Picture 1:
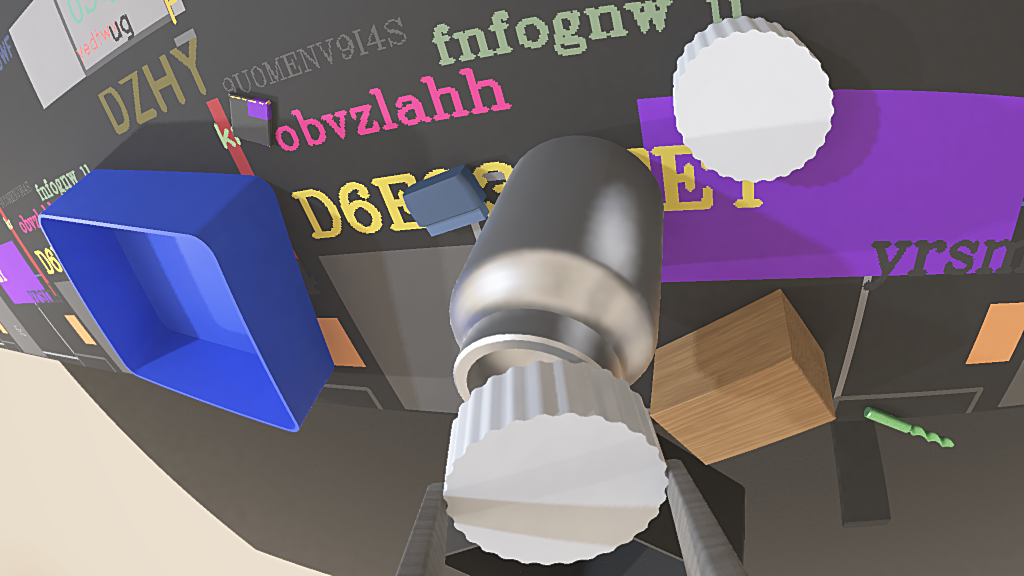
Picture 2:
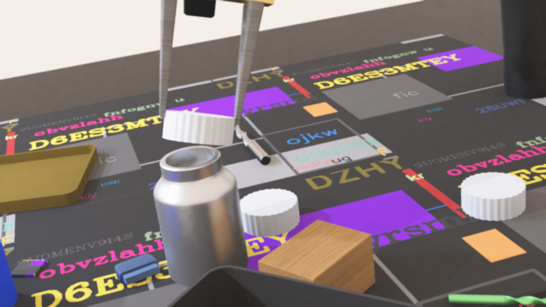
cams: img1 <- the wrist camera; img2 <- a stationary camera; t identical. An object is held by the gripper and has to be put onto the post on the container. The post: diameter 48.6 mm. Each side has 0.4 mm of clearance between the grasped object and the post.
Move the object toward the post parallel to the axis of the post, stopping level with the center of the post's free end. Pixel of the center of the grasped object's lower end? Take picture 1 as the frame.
(561, 404)

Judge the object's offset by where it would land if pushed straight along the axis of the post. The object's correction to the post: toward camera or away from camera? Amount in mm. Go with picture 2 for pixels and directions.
Away from camera, 2.4 mm.

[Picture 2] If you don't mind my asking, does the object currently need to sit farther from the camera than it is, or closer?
farther

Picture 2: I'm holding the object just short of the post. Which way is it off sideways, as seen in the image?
Right.

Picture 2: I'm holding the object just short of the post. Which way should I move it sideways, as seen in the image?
Left.

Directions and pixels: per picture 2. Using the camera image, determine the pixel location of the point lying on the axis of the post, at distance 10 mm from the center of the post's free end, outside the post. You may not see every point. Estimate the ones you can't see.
(188, 145)

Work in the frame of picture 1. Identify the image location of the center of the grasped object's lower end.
(551, 443)

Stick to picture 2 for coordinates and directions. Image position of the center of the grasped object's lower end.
(197, 140)

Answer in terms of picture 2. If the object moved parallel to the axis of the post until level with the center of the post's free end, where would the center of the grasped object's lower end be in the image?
(200, 156)

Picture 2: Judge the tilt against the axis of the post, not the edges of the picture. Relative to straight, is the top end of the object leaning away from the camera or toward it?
It leans 16 degrees away from the camera.

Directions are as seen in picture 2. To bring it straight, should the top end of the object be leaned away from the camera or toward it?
Lean it 16 degrees toward the camera.

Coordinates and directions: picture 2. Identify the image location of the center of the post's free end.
(190, 157)

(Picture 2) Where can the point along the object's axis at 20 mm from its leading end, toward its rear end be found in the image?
(200, 115)

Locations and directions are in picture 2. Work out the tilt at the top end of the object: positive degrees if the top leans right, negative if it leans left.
+15°

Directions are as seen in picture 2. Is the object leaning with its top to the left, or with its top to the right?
Top to the right

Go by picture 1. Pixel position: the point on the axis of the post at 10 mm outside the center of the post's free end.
(525, 424)

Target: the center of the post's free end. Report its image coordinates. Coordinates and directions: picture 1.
(533, 396)

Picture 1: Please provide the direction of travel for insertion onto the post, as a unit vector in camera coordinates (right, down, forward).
[0.24, -0.65, 0.72]
